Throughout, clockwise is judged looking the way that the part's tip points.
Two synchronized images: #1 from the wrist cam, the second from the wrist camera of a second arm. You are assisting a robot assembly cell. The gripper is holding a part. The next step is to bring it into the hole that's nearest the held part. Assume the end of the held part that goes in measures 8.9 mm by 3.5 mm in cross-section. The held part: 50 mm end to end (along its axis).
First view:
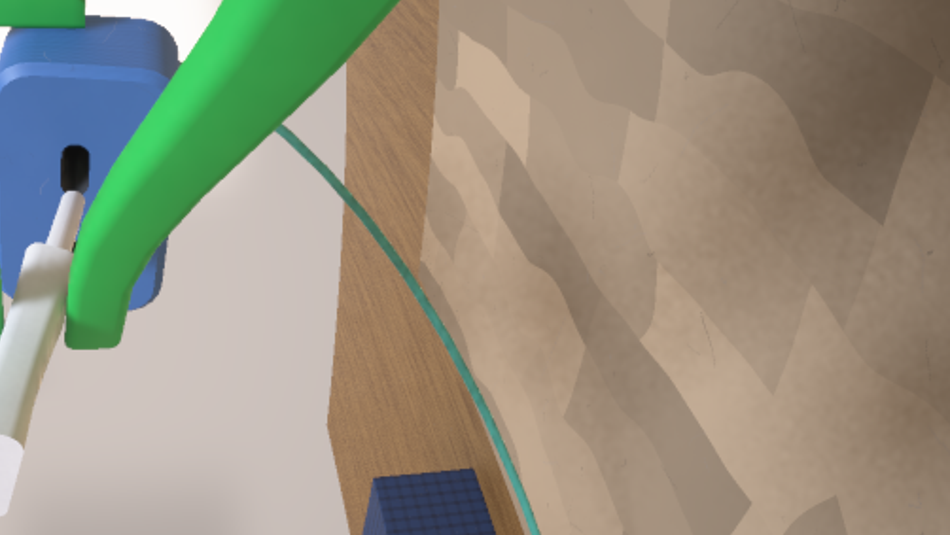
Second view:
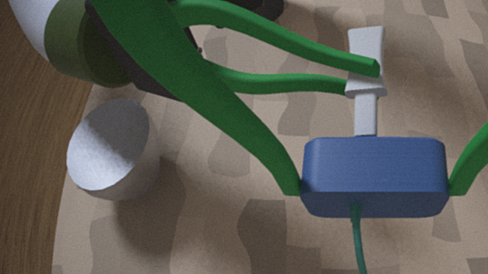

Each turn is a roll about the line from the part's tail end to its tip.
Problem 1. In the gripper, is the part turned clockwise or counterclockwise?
Clockwise
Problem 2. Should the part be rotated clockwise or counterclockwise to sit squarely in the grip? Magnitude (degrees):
Counterclockwise, 9.4°
